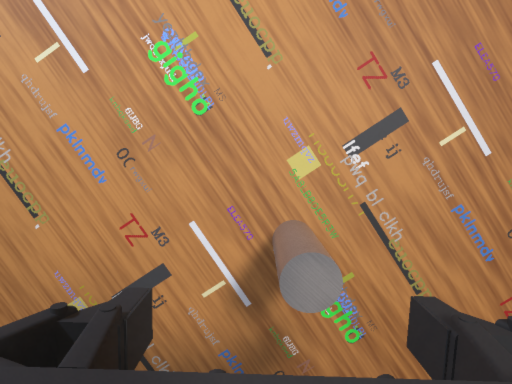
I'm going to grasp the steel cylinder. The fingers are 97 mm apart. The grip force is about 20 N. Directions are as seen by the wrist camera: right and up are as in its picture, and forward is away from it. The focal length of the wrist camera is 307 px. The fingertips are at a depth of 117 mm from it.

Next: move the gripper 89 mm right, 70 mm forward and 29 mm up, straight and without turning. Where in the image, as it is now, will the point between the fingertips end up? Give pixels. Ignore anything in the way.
[417, 223]

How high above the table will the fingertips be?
53 mm

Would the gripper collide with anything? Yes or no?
Yes
